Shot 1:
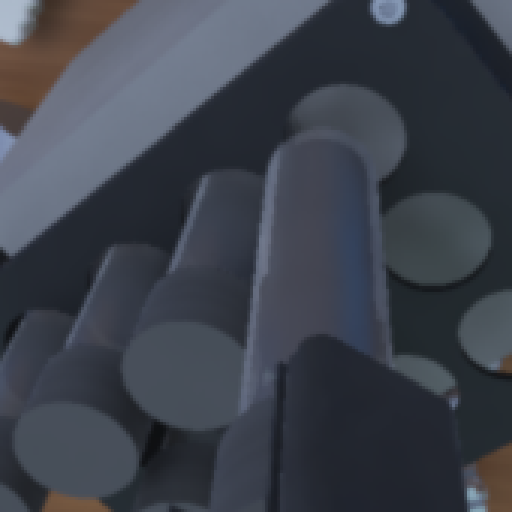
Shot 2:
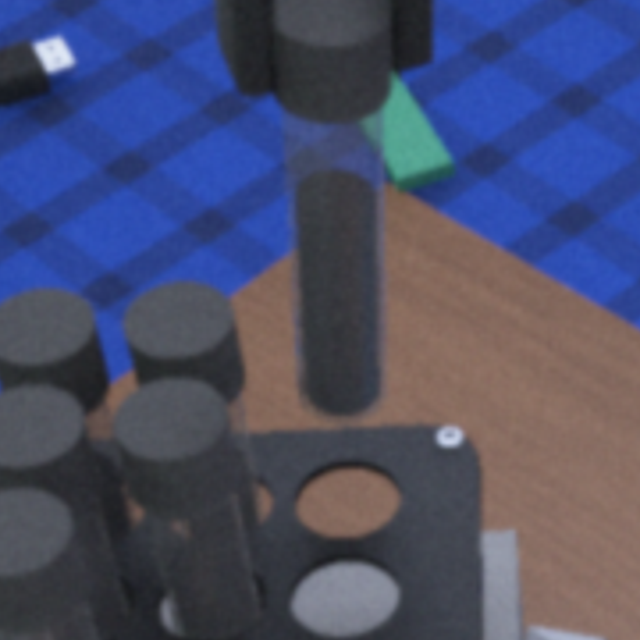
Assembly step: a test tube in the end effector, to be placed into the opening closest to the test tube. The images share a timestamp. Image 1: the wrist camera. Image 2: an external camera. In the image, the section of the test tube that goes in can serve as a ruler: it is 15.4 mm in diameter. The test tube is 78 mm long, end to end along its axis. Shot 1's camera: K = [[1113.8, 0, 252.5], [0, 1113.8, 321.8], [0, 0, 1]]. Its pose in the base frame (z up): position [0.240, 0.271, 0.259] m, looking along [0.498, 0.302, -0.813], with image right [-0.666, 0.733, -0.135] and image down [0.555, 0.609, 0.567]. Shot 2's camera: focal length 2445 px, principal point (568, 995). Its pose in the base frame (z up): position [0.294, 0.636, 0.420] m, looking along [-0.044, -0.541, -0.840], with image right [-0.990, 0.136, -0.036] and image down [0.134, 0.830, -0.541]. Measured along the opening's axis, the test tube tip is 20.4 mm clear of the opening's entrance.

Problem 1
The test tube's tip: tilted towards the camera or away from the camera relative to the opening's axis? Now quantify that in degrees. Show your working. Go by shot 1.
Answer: If it were straight, the test tube would be seen about 28° from end-on
It's seen about 25° from end-on
Its rear end leans 28 - 25 = 3° towards the camera, so its tip points away from the camera
Answer: Away, 3°

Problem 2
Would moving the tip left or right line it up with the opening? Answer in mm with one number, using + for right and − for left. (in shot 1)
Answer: 2.4

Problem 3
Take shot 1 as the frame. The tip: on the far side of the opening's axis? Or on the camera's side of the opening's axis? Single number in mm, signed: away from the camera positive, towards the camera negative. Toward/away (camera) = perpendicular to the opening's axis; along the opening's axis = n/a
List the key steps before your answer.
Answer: Shot 1: tip at (321, 176), opening at (344, 142)
Shot 2: tip at (342, 395), opening at (347, 498)
Let g be the gap along the axis, d the offset away from shot 1's camera, and s the offset to the right in shot 1
s ≈ -2.4 mm
In shot 1 it looks 5.2 mm out along the axis: 0.43 g + 0.9 d + 0.01 s = 5.2
In shot 2 it looks 17.5 mm out along the axis: 0.7 g - 0.4 d - 0.59 s = 17.5
Solving: g = 20.7 mm, d = -4.1 mm
Answer: -4.1

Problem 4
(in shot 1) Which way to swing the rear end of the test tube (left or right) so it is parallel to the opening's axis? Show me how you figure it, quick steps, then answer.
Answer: Tip at (321, 176)
30 mm back along its center line: (319, 283)
If it were straight, that would be at (300, 293)
The difference has a component of 17.5 px right
At about 8.46 px/mm, that's 17.5 / 8.46 = 2.1 mm
Its rear end leans asin(2.1 / 30) = 4° that way, so its tip points left
Answer: Left
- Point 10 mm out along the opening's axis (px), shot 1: (339, 171)
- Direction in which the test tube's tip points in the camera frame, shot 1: [0.06, -0.53, 0.85]
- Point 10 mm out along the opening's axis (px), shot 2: (340, 458)
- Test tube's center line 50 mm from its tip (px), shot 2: (334, 161)
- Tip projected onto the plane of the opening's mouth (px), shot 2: (355, 479)
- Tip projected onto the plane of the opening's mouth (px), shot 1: (333, 116)

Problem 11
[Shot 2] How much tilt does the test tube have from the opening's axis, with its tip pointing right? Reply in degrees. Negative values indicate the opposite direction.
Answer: -5

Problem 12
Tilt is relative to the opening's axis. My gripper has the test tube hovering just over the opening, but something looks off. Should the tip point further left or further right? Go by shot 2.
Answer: Further right.

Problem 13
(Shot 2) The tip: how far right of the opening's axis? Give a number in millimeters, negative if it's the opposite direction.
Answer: 2.0

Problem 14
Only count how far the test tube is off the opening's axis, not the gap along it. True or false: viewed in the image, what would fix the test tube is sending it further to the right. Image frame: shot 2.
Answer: False
